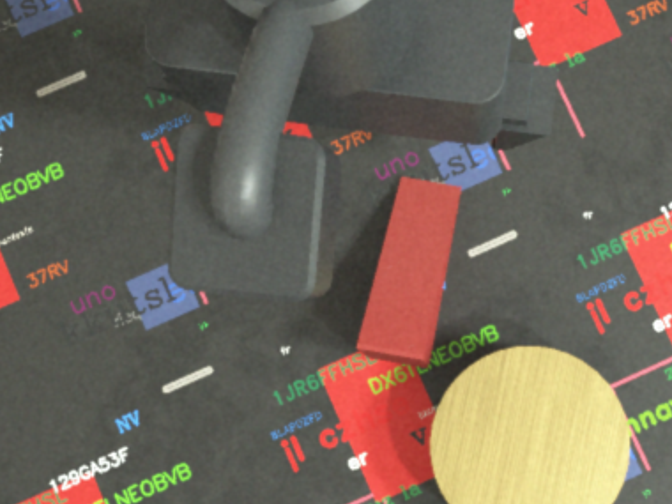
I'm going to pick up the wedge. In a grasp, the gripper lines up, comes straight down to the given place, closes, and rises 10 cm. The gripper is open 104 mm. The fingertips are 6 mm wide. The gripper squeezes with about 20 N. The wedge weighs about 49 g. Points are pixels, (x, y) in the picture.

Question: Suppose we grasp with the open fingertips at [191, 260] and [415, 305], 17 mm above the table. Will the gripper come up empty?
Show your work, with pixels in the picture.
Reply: Way in: a finger hits the wedge at [414, 306].
Answer: Yes.
